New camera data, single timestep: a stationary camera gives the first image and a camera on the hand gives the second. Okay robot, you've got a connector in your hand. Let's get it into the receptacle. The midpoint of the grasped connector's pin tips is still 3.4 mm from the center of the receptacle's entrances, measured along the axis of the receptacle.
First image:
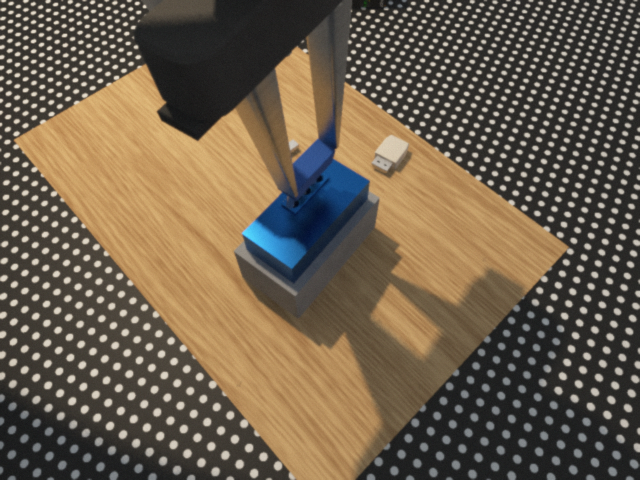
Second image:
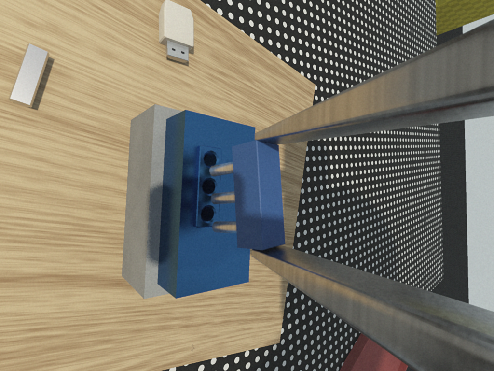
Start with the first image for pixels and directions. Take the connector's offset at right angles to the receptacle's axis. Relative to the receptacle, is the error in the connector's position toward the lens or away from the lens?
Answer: Toward the lens
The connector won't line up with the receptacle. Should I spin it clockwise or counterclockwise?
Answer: Spin it 2.7° clockwise.
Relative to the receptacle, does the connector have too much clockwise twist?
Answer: No.
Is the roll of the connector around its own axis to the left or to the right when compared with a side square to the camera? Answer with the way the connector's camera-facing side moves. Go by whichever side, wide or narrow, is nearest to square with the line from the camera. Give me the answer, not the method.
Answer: Left
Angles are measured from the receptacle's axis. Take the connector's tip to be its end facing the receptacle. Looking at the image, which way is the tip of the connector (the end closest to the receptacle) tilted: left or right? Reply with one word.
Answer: left
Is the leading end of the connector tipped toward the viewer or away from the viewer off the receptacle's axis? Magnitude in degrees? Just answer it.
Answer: 1.1° away
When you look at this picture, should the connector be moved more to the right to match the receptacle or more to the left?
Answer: right
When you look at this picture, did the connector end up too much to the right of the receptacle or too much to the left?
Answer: left
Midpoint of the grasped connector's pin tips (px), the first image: [301, 192]
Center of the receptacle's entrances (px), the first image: [305, 189]
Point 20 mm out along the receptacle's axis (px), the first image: [304, 170]
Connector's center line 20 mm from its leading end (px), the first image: [305, 174]
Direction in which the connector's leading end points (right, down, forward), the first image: [-0.17, 0.49, 0.86]
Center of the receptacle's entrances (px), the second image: [209, 186]
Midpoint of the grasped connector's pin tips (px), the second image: [215, 198]
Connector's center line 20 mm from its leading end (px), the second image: [249, 195]
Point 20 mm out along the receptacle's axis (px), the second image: [237, 187]
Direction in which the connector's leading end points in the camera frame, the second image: [-0.73, 0.09, 0.67]
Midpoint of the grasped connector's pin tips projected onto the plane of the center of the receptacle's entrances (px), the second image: [211, 198]
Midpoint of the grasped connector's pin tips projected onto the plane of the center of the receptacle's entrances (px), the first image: [301, 195]
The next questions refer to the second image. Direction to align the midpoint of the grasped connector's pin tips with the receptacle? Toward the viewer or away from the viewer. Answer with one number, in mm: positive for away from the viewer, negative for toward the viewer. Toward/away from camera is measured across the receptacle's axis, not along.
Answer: -0.9
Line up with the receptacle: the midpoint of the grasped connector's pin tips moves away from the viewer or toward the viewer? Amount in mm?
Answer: 0.9 mm toward
